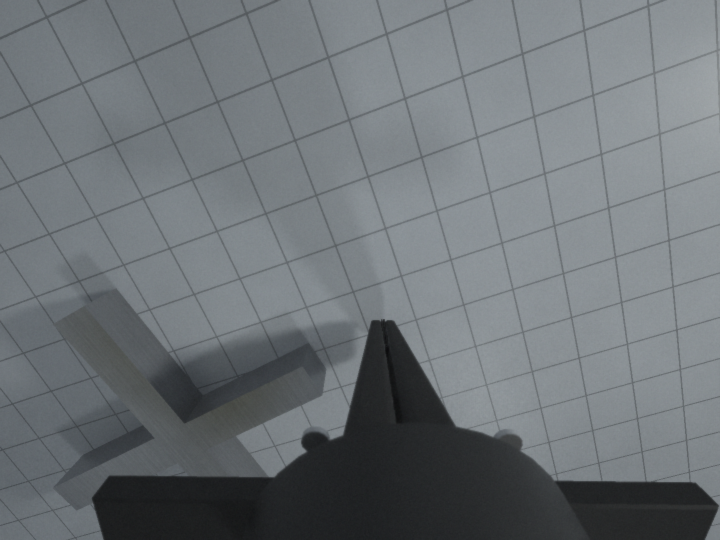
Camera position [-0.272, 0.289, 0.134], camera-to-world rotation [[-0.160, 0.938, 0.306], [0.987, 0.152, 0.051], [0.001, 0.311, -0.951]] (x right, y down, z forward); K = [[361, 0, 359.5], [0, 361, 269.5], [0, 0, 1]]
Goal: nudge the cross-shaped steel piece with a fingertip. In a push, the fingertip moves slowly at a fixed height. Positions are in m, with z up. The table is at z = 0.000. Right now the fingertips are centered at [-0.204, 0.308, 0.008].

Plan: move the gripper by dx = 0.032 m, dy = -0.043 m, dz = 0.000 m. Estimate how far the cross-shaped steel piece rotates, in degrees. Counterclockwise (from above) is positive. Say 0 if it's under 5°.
0

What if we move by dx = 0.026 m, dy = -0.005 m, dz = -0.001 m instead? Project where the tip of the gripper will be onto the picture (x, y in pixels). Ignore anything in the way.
[359, 390]
